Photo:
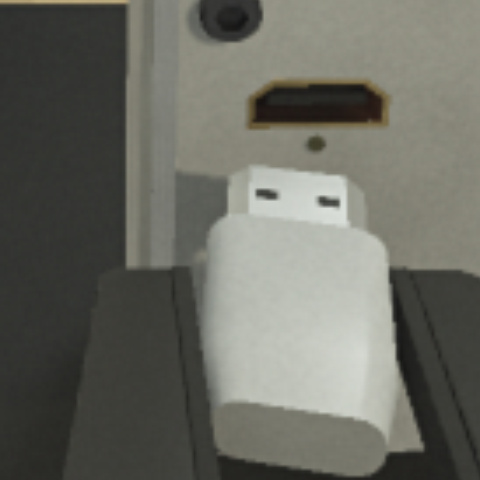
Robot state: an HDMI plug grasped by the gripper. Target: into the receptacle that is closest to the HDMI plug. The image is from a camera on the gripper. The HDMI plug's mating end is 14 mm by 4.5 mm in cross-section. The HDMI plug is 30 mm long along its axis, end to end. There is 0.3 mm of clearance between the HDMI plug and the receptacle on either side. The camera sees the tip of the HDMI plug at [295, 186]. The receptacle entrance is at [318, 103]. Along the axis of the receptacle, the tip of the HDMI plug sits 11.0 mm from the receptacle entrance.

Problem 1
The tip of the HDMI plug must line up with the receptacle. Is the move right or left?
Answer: right
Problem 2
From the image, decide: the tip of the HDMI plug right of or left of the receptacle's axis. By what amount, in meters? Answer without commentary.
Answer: 0.0048 m left
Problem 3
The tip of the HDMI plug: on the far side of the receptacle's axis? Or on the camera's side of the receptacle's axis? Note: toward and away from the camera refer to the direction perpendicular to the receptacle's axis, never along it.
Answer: far side
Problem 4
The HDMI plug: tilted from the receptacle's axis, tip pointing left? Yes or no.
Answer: no
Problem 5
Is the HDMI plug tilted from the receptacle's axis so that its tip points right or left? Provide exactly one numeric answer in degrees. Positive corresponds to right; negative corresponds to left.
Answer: 10
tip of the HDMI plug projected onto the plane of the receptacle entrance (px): [278, 119]
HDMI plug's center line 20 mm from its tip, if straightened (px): [335, 336]
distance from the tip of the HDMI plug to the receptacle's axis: 0.0049 m
